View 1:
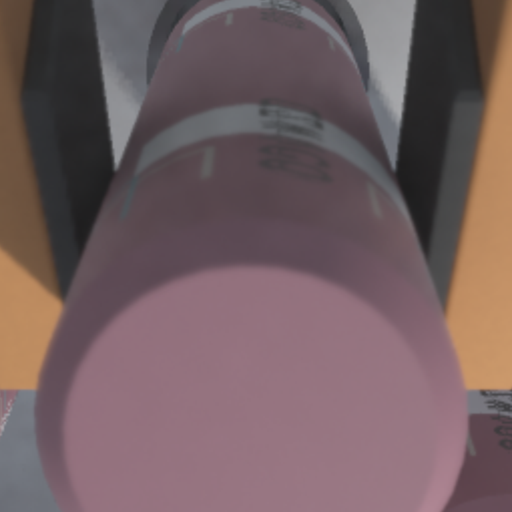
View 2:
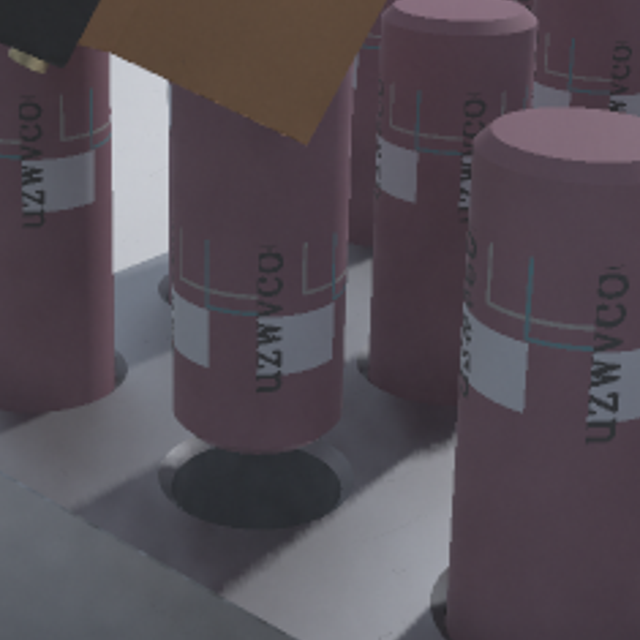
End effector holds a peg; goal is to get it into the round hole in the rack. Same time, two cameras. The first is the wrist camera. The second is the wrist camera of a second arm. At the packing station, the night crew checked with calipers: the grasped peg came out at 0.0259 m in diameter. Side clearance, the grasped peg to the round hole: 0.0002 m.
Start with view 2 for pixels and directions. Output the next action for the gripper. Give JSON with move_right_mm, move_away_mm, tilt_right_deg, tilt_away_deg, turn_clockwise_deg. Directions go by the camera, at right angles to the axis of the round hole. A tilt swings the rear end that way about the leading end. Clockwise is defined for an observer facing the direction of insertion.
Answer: {"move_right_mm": 0.0, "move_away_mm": 0.0, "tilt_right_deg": 0, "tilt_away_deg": 0, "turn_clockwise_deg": 0}
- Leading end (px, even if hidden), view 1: (257, 91)
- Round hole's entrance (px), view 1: (257, 76)
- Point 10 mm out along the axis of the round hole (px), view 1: (257, 91)
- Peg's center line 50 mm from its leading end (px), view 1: (255, 197)
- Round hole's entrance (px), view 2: (256, 474)
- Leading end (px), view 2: (257, 417)
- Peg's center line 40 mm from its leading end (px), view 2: (260, 168)
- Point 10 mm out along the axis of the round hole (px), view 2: (257, 415)
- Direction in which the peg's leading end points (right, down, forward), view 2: [-0.01, 0.96, 0.27]
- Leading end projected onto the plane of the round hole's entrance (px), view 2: (256, 474)
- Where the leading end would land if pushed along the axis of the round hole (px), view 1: (257, 76)
